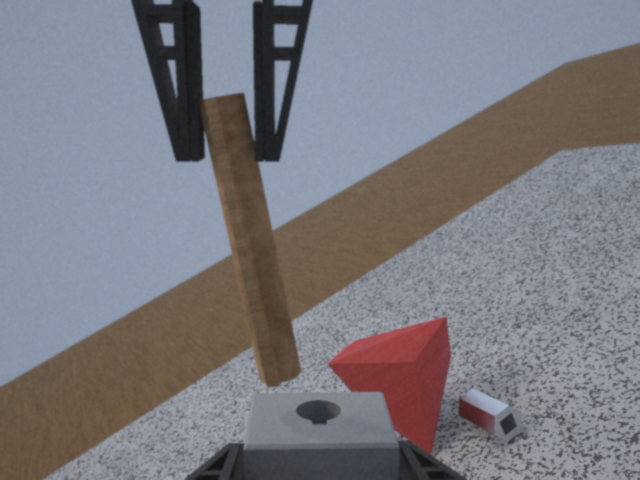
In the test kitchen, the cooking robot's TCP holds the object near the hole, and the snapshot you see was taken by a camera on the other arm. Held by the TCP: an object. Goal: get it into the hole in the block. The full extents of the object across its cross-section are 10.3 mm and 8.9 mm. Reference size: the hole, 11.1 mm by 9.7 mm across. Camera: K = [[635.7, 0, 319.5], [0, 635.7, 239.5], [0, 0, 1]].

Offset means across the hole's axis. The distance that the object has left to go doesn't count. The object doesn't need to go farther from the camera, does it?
Yes, it does.
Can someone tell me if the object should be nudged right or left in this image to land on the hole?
It should be nudged right.
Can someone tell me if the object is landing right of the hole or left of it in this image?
It's landing left of it.
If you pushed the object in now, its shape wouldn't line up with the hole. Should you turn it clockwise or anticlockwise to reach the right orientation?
Turn it anticlockwise.
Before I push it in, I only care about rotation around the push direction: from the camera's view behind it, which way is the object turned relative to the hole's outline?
Clockwise
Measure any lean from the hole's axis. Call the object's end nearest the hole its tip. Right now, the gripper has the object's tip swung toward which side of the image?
Right
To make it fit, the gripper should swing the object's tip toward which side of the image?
Left
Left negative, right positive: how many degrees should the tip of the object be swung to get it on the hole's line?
-11°
